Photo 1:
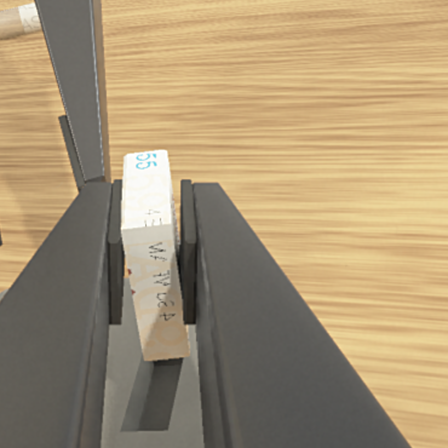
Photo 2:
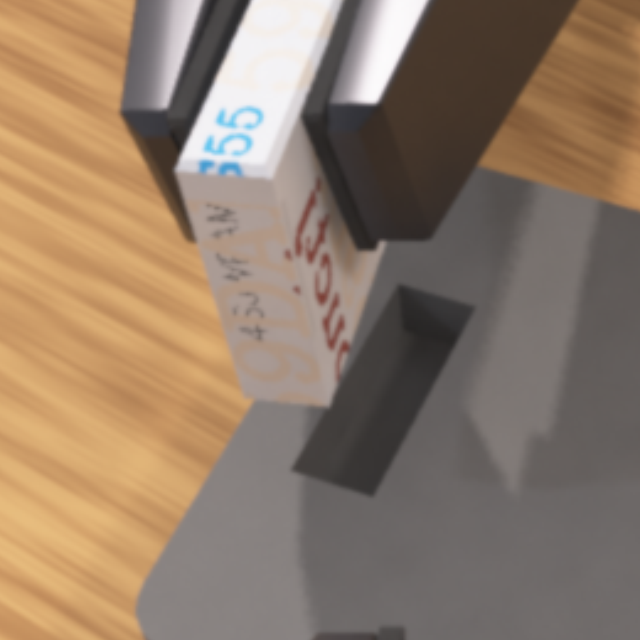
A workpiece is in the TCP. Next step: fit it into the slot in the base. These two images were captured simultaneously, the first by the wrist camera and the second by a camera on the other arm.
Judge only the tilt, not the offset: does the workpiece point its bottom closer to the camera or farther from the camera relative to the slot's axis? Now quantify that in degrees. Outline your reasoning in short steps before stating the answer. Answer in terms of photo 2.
If it were straight, the workpiece would be seen about 41° from end-on
It's seen about 45° from end-on
Its top leans 45 - 41 = 4° farther from the camera, so its bottom points closer to the camera
Answer: 4° closer
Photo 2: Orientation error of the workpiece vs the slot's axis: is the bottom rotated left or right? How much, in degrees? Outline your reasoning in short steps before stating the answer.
Bottom at [323, 308]
30 mm back along its center line: [266, 68]
If it were straight, that would be at [286, 81]
The difference has a component of 18.4 px left
At about 11.51 px/mm, that's 18.4 / 11.51 = 1.6 mm
Its top leans asin(1.6 / 30) = 3° that way, so its bottom points right
Answer: 3° right
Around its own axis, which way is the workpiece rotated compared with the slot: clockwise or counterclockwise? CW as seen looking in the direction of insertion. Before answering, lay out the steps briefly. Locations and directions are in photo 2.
Across its bottom, its midline runs from [290, 305] to [357, 311]
Matched to the slot, that would run from [292, 300] to [355, 316]
So it's rolled about 11° counterclockwise
Answer: Counterclockwise
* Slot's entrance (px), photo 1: [156, 380]
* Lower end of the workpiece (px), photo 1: [165, 315]
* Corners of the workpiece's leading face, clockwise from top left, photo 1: [148, 279], [180, 276], [186, 356], [148, 360]
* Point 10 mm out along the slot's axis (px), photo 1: [146, 341]
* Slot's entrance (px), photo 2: [386, 386]
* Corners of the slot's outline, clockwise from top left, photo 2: [398, 283], [476, 306], [373, 497], [290, 470]
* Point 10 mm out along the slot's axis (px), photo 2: [378, 325]
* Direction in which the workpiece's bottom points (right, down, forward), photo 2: [0.07, 0.60, 0.80]
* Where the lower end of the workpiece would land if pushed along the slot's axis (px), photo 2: [337, 394]
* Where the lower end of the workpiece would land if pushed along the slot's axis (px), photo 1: [179, 370]
